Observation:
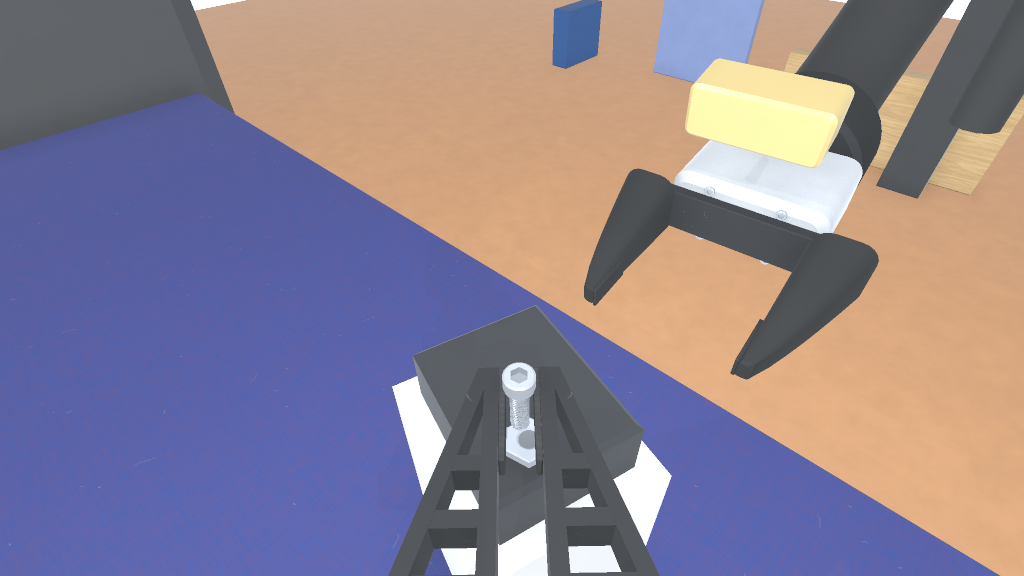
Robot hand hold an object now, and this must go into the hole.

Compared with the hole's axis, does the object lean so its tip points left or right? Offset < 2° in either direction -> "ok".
ok

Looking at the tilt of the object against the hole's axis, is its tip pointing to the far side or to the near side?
Far side

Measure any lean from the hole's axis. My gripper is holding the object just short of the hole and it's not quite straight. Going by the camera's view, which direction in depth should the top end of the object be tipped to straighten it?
Away from the camera

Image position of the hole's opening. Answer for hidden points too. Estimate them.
(528, 438)

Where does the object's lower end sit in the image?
(520, 422)

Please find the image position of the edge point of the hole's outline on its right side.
(539, 438)

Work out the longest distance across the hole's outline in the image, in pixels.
21

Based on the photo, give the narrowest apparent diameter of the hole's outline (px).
19

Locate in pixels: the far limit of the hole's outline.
(528, 429)

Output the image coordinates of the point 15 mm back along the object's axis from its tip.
(519, 390)

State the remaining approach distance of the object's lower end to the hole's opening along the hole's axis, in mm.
8.0 mm

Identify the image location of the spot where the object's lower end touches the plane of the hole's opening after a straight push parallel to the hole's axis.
(520, 439)

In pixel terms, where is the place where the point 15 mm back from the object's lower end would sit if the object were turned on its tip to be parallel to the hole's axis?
(519, 386)
